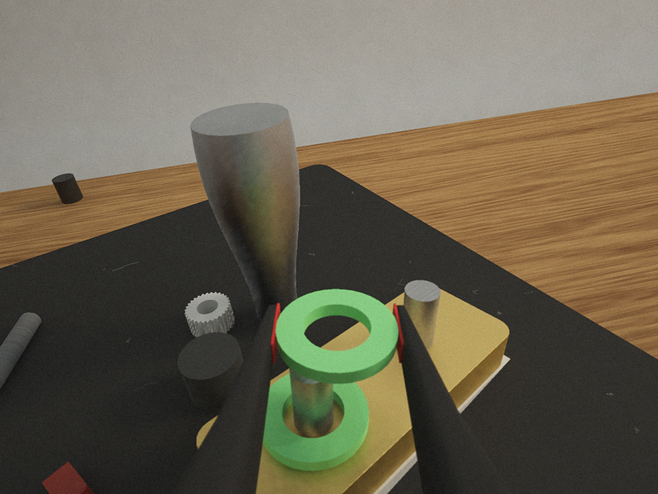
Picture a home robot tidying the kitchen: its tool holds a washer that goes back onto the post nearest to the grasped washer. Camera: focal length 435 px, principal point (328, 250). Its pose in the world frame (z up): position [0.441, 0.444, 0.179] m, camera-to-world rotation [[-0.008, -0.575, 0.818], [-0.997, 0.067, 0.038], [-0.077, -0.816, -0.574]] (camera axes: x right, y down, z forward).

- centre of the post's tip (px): (310, 366)
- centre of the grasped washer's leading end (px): (336, 337)
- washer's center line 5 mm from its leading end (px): (336, 326)
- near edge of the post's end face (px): (310, 383)
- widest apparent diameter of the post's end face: 44 px
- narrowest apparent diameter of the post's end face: 33 px
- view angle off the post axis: 43 deg
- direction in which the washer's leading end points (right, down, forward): [0.00, 0.85, 0.53]
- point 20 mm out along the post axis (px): (308, 323)
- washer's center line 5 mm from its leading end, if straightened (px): (336, 326)
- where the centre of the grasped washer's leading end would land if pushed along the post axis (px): (337, 354)
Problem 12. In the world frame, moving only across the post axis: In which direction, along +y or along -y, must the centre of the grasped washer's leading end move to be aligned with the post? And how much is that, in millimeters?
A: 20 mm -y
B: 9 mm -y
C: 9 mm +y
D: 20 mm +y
C
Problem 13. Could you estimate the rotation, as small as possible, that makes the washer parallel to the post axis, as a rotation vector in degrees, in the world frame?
[-1, 0, 0]
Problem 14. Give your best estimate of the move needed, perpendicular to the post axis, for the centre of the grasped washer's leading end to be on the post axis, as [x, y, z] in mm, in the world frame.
[-5.6, 9.4, 0.9]
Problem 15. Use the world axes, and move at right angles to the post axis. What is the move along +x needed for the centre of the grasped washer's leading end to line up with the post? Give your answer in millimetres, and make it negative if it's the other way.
-6
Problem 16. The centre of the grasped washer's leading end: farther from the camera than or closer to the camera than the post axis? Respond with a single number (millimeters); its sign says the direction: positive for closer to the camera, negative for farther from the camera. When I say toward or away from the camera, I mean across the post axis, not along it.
-5
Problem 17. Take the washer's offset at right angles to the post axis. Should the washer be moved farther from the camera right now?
No
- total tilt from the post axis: 1 deg
